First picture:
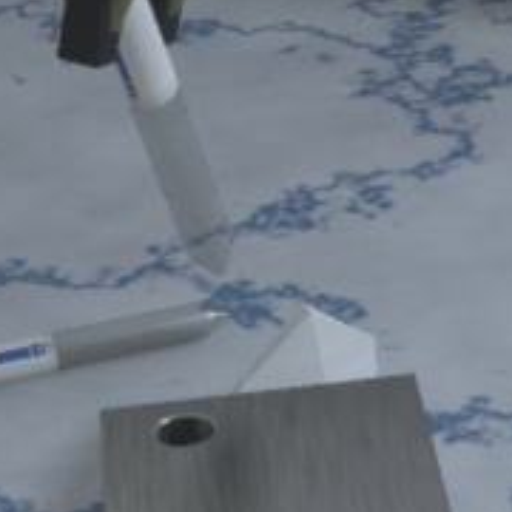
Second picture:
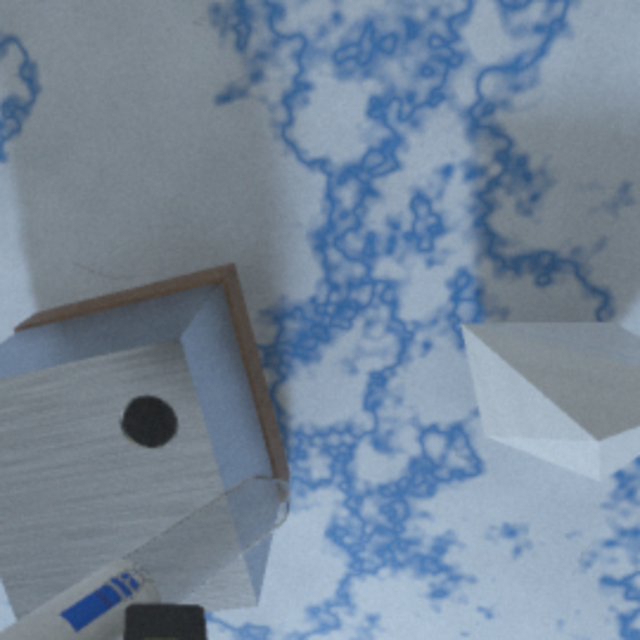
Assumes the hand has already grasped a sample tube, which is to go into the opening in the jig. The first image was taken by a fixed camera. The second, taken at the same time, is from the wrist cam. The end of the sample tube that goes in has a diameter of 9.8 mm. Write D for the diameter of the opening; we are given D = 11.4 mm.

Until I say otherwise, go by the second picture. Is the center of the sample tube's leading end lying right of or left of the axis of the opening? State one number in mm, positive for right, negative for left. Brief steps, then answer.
Tip at (284, 487), opening at (148, 423)
Gap along the axis ≈ 18.4 mm
Pushed straight in, it lands at (293, 446)
Its miss has a component of 141.8 px right
Scale that way ≈ 4.98 px/mm
Offset = 141.8 / 4.98 = 28.5 mm
Answer: 28.5
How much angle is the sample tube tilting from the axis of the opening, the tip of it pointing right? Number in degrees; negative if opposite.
21
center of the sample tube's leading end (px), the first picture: (221, 272)
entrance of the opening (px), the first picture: (184, 429)
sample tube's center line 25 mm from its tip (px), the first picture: (186, 181)
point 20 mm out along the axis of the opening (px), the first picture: (173, 337)
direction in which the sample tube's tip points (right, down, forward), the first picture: [0.25, 0.58, 0.78]
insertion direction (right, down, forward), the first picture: [0.09, 0.82, 0.57]
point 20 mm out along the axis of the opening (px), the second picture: (122, 464)
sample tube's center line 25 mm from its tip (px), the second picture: (216, 535)
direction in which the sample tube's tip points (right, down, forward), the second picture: [0.56, -0.21, 0.80]
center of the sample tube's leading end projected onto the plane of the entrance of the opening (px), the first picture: (230, 354)
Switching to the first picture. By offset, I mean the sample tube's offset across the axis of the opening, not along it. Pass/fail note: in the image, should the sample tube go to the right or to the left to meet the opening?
To the left
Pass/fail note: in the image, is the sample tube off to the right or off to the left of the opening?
Off to the right
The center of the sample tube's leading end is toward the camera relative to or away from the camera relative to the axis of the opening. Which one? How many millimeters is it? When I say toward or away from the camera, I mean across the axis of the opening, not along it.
27.6 mm away
